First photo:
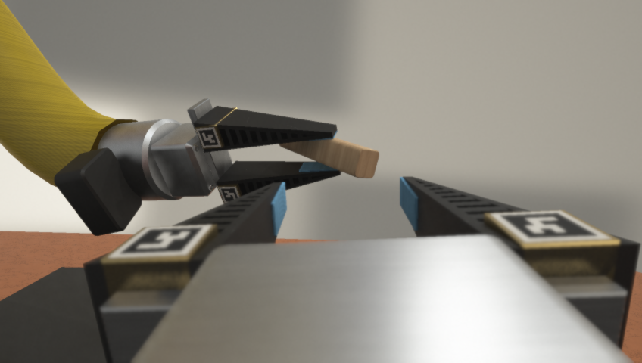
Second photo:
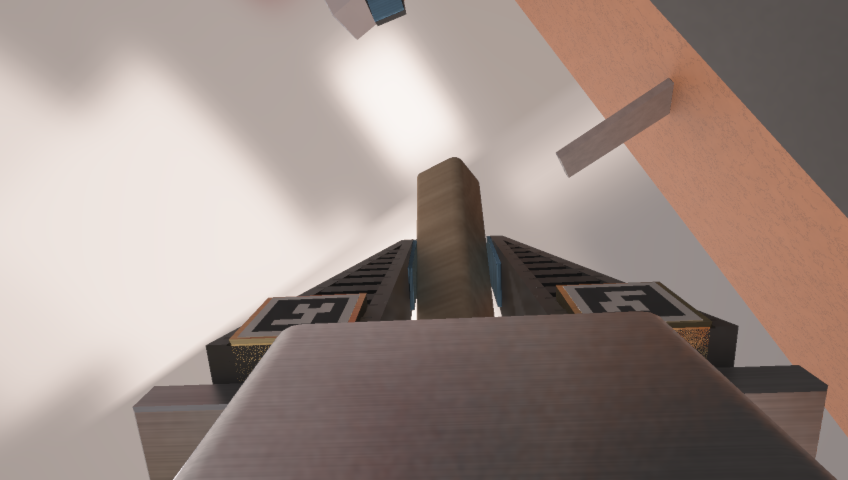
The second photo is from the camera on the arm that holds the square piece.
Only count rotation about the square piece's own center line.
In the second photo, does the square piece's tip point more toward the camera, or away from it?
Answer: Away

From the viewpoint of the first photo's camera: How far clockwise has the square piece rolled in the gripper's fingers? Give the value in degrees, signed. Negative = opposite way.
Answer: 30
